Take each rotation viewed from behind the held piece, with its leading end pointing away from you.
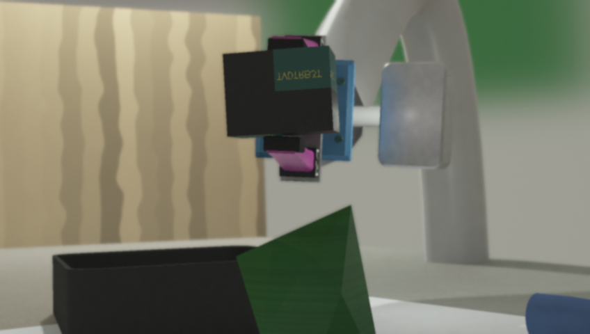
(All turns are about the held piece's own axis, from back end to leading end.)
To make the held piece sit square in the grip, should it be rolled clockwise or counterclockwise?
Counterclockwise
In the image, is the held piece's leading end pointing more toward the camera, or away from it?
Toward
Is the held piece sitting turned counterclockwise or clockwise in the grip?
Clockwise
